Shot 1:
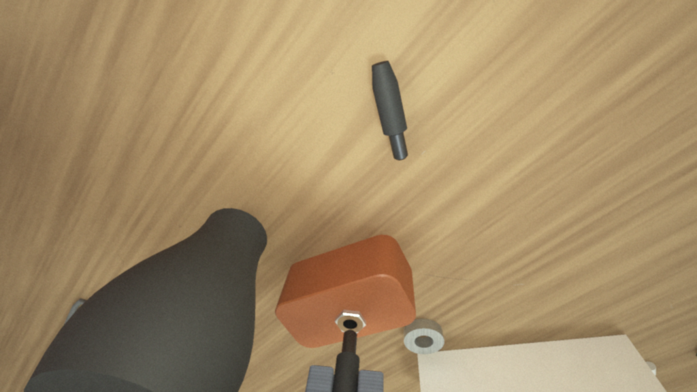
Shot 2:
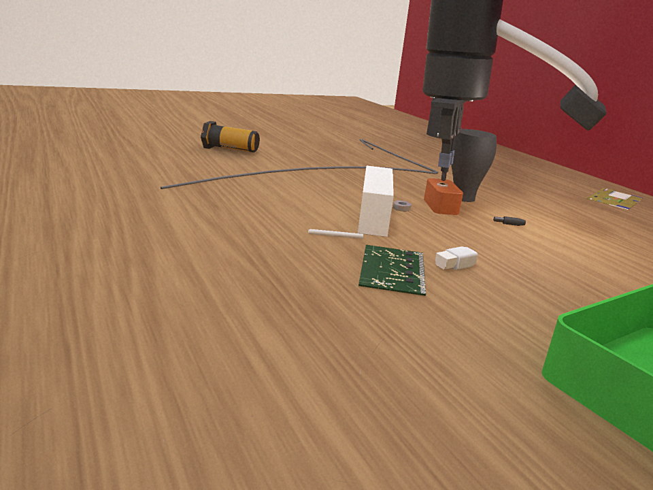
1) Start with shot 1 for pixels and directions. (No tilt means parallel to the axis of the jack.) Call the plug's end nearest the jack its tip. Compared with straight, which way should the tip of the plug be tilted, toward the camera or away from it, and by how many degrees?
Away from the camera, 3°
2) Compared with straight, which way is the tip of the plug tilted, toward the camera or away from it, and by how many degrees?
Toward the camera, 3°
